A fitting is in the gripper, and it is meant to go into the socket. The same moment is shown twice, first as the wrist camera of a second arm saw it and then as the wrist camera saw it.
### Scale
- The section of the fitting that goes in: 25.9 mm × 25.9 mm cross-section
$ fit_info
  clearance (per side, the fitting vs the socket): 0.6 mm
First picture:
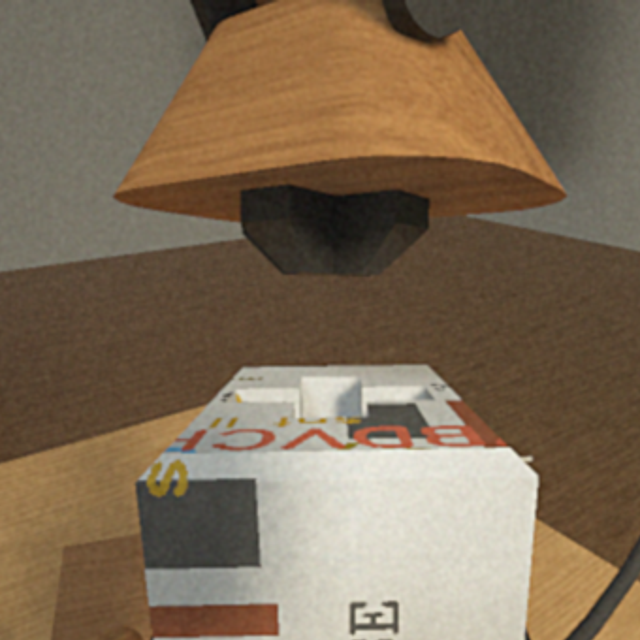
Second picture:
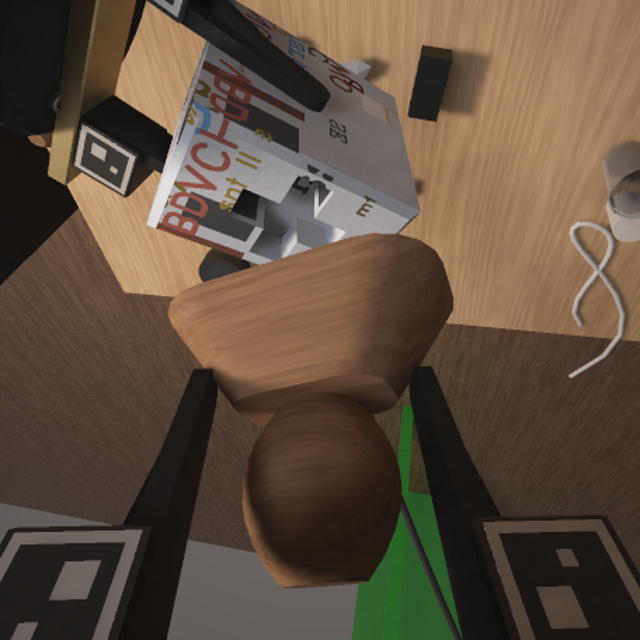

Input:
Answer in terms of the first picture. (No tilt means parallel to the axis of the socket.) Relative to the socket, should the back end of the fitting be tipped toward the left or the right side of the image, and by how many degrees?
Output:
Toward the left side, 2 degrees

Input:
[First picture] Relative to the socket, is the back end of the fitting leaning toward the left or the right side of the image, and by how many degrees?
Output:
Toward the right side, 2 degrees

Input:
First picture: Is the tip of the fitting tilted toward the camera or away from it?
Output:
toward

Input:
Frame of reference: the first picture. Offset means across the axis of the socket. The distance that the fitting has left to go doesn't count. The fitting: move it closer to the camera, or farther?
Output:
Closer
